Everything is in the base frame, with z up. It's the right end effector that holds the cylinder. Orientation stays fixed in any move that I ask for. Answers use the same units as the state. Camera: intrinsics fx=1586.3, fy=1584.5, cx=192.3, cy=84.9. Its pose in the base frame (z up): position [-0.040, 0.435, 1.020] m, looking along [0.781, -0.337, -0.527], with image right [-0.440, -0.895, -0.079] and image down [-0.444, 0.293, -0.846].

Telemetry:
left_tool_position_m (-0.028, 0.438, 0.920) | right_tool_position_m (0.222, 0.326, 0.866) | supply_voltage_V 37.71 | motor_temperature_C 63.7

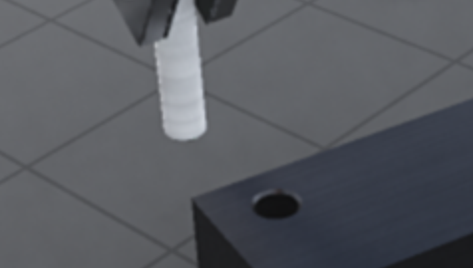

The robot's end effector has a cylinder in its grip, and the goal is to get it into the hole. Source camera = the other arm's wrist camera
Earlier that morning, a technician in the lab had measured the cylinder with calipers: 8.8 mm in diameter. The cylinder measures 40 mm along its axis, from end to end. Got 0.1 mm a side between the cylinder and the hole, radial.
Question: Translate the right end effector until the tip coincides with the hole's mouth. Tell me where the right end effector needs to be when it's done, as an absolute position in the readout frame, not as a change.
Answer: (0.189, 0.322, 0.866)
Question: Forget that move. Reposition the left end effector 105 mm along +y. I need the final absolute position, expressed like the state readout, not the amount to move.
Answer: (-0.028, 0.543, 0.920)
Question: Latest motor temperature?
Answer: 63.7 C
